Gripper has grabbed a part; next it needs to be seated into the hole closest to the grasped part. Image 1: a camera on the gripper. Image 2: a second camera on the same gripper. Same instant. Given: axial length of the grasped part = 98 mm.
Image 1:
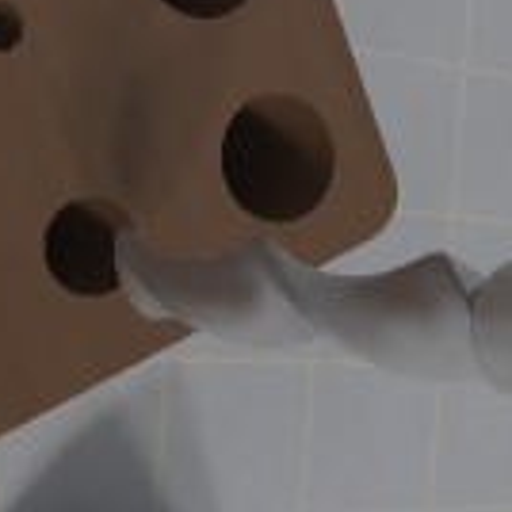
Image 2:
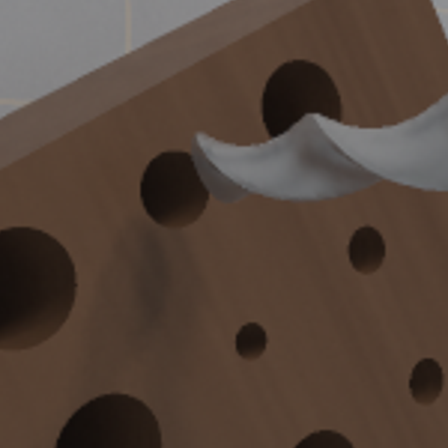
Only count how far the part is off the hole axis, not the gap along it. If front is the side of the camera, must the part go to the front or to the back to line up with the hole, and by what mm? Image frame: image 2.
To the back, 1 mm.

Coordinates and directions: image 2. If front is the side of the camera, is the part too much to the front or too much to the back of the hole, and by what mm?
Too much to the front, 1 mm.

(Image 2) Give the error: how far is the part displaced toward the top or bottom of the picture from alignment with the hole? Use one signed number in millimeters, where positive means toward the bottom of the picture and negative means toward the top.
-2 mm

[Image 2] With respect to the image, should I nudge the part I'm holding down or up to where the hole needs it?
down

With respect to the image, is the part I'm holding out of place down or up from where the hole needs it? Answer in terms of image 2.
up

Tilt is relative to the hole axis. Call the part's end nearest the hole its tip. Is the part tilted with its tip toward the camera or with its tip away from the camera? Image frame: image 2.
It's tilted 3° with its tip away from the camera.
